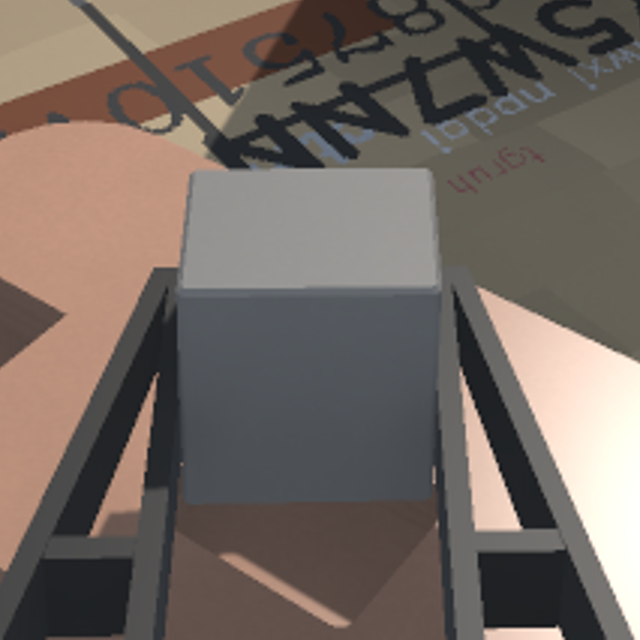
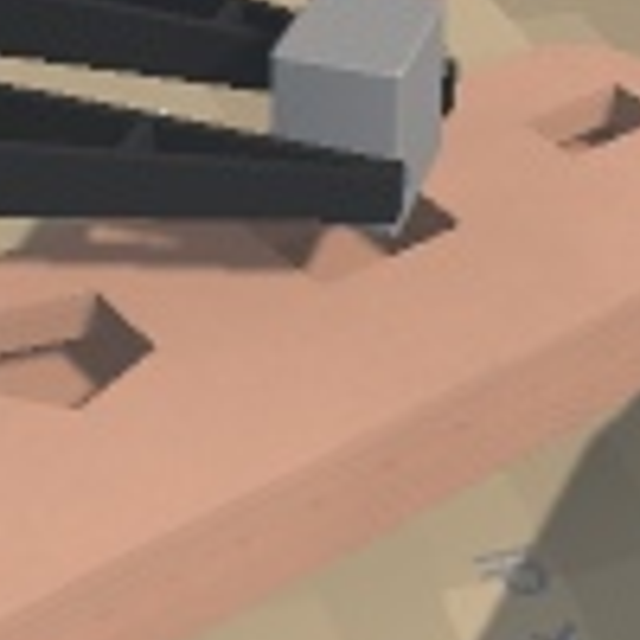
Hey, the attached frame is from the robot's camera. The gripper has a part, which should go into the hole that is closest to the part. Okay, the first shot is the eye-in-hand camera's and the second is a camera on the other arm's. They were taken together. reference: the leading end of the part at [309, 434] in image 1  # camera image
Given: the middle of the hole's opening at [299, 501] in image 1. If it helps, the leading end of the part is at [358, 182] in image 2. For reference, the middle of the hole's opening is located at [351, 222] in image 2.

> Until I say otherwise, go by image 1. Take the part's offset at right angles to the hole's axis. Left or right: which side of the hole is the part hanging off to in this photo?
right
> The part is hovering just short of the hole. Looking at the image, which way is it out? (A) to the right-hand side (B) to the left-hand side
A
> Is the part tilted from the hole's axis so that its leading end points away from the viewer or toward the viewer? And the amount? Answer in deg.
0°
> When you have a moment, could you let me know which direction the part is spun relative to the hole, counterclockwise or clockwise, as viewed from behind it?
Counterclockwise
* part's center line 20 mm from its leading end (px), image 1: [310, 246]
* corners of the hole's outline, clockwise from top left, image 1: [137, 507], [260, 388], [458, 496], [344, 633]
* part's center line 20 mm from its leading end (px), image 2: [360, 37]
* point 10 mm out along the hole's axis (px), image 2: [352, 154]
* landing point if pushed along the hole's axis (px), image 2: [358, 227]
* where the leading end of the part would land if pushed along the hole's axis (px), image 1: [308, 492]
